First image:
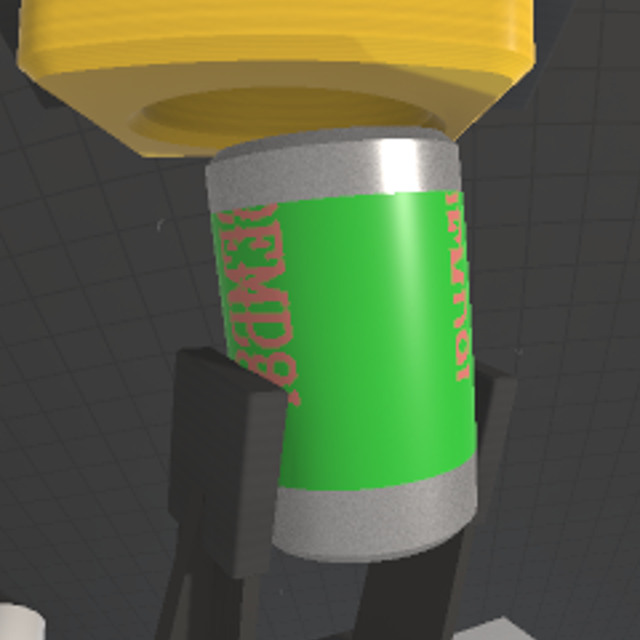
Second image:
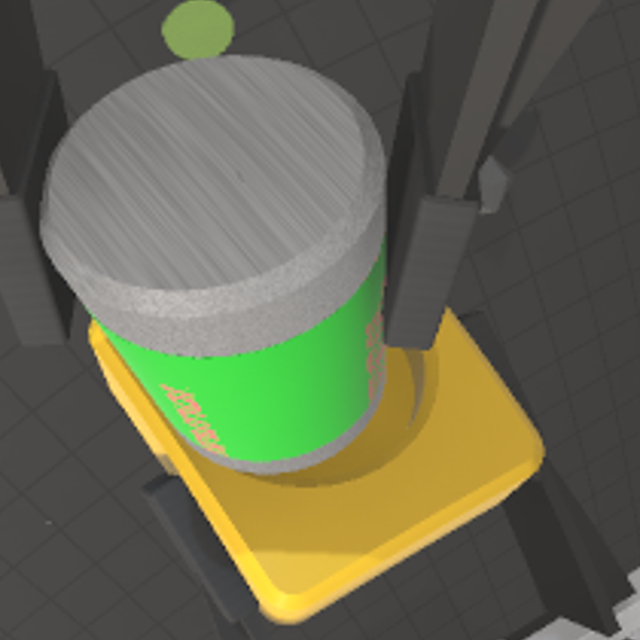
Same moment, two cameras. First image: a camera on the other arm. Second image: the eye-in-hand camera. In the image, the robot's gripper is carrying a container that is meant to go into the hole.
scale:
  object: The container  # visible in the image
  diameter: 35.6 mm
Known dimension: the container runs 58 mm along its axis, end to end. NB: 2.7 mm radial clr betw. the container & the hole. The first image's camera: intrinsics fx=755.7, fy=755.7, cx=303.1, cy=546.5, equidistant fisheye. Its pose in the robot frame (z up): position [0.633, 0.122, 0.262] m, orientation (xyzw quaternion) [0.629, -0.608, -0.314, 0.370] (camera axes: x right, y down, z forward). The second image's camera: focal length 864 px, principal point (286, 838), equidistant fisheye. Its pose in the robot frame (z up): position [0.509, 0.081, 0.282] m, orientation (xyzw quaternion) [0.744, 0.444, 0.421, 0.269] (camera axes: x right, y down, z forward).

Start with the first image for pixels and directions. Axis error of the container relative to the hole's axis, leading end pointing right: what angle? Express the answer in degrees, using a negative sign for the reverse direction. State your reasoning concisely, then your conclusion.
Leading end at (329, 141)
50 mm back along its center line: (360, 471)
If it were straight, that would be at (322, 480)
The difference has a component of 39.8 px right
At about 6.56 px/mm, that's 39.8 / 6.56 = 6.1 mm
Its rear end leans asin(6.1 / 50) = 7° that way, so its leading end points left
Answer: -7

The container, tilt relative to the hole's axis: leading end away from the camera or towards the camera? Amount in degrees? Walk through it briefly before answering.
If it were straight, the container would be seen about 79° from end-on
It's seen about 84° from end-on
Its rear end leans 84 - 79 = 5° away from the camera, so its leading end points towards the camera
Answer: Towards, 5°
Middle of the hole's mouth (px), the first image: (286, 125)
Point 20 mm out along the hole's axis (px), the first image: (284, 260)
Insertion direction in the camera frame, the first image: [0.02, -0.94, -0.34]
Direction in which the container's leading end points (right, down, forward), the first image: [-0.10, -0.90, -0.41]
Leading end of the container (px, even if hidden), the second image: (273, 374)
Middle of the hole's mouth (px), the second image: (303, 359)
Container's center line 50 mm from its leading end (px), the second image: (215, 203)
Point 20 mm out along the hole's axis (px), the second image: (311, 305)
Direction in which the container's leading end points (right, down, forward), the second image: [0.11, -0.13, 0.99]
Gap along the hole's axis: 2.5 mm
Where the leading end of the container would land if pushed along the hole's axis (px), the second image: (272, 379)
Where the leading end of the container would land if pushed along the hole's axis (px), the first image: (330, 125)
